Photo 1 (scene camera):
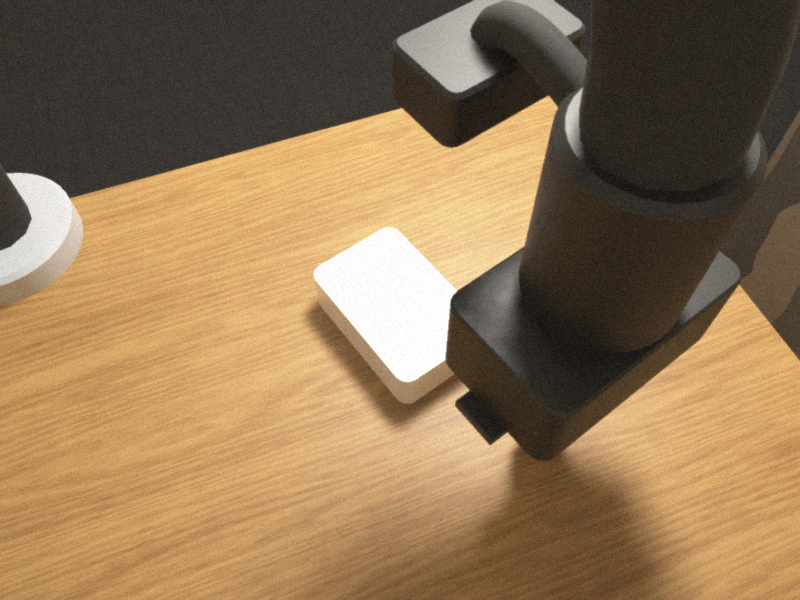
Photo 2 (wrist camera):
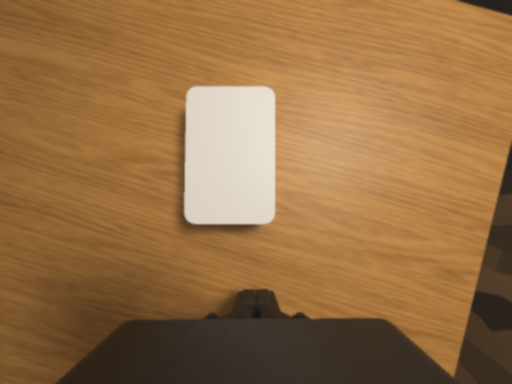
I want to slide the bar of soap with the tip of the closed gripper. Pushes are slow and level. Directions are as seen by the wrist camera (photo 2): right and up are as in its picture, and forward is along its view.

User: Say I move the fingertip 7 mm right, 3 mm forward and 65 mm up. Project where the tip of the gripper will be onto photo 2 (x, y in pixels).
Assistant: [265, 205]

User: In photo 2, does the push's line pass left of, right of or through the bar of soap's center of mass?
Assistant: Right of it

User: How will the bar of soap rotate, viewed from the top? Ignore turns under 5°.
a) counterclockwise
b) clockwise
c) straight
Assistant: a
